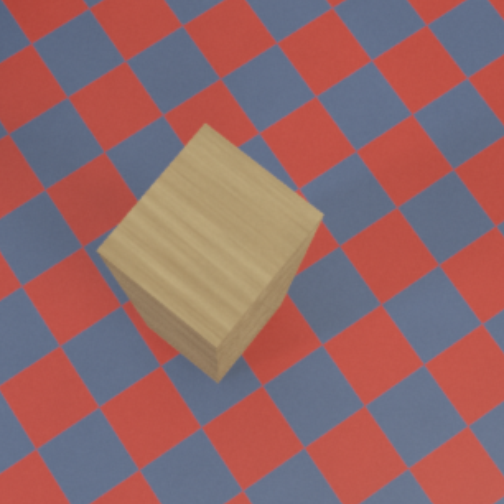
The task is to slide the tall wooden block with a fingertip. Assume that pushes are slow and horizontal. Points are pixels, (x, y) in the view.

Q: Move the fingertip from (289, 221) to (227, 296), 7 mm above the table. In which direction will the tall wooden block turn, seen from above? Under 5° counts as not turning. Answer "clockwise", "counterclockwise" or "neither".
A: neither
